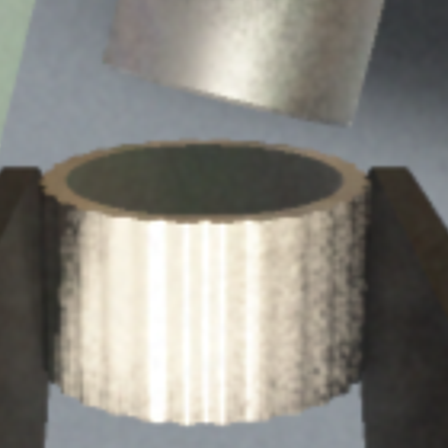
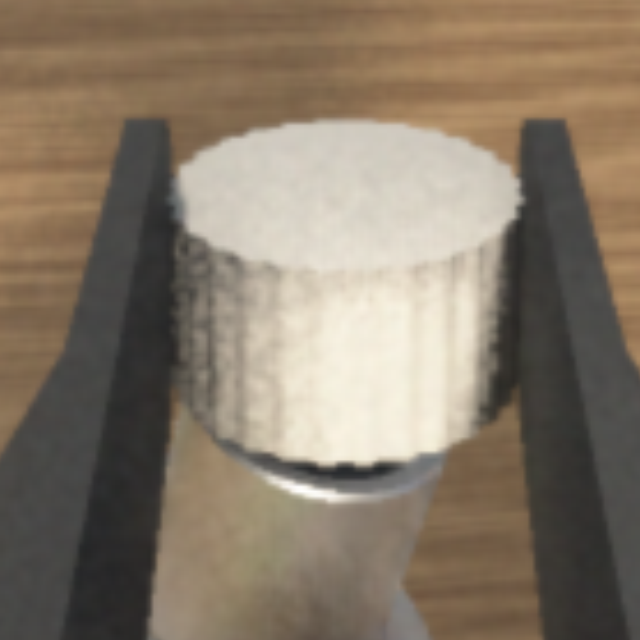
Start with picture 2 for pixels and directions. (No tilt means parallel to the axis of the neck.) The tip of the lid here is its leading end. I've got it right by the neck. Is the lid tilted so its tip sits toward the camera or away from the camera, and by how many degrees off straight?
Tip toward the camera, 7°

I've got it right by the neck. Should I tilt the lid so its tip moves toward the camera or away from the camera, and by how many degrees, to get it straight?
Tip away from the camera, 7°

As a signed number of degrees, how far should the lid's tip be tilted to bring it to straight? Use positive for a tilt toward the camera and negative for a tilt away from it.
-7°

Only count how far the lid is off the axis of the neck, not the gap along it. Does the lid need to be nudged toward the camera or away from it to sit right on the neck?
Away from it

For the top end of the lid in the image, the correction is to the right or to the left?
right

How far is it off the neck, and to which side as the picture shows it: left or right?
1 mm to the right
